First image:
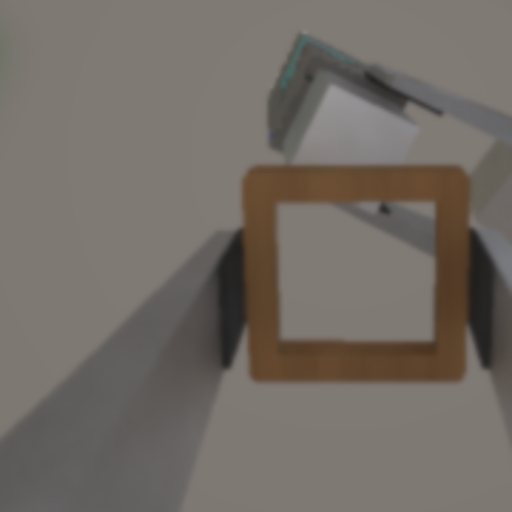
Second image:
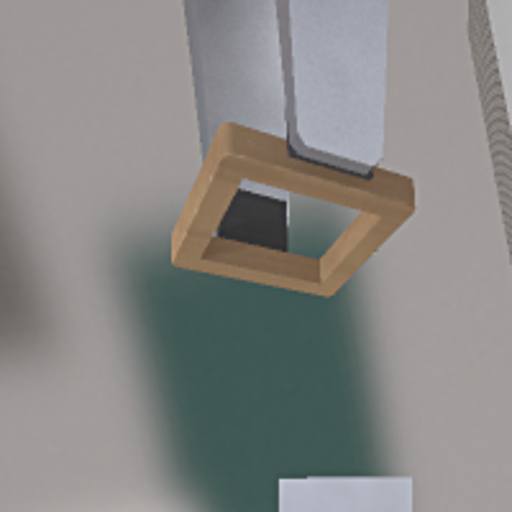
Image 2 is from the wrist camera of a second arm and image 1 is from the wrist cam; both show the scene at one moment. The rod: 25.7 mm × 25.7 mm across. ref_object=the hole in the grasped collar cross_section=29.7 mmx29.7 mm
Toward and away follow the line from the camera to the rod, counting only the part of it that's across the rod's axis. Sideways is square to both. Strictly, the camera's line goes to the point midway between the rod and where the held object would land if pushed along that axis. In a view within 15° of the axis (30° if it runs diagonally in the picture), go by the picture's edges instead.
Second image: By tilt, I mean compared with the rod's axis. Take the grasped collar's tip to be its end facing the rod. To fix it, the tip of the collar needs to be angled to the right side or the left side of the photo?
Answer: It needs to be angled to the left side.

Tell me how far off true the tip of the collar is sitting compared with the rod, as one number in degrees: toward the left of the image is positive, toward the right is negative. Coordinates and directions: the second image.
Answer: -2°

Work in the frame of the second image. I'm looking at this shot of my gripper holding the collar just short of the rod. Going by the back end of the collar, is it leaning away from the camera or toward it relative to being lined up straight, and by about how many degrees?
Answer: Away from the camera, 7°

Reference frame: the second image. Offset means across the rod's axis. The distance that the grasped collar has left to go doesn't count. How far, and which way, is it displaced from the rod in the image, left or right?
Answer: 12.2 mm left

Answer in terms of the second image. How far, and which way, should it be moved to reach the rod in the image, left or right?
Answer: 12.2 mm right

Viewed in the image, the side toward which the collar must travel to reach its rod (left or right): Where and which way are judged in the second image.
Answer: Right
